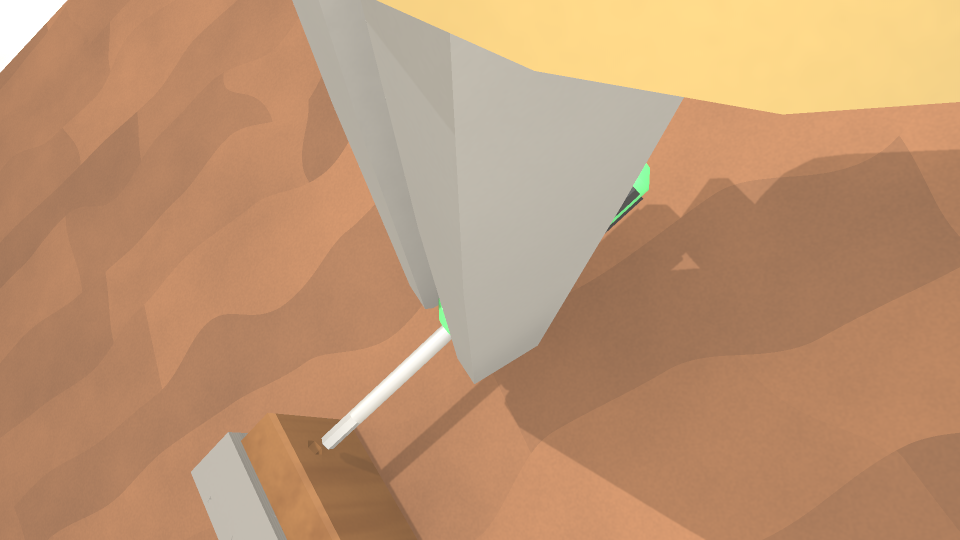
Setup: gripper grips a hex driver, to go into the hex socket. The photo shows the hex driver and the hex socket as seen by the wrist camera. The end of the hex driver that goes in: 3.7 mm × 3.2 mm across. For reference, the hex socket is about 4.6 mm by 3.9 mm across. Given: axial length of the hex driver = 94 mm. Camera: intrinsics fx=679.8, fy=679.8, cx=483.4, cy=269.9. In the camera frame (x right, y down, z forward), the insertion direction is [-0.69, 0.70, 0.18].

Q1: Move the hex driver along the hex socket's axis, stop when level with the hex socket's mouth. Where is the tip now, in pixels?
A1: (322, 448)

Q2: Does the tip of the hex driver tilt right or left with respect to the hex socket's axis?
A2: left

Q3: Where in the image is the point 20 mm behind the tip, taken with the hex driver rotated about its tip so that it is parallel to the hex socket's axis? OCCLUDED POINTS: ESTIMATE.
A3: (384, 385)

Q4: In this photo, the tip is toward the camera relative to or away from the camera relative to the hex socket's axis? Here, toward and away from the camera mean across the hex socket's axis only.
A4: away

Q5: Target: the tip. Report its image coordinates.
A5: (326, 443)

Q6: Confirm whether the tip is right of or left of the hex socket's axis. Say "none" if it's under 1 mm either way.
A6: right

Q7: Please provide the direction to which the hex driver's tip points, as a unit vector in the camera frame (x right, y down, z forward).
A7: [-0.71, 0.67, 0.21]

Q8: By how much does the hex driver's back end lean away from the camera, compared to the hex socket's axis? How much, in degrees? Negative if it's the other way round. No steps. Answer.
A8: -1.6

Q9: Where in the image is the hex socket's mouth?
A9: (314, 447)

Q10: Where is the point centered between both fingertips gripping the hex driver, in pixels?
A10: (472, 318)

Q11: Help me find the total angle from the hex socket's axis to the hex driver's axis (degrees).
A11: 2.8
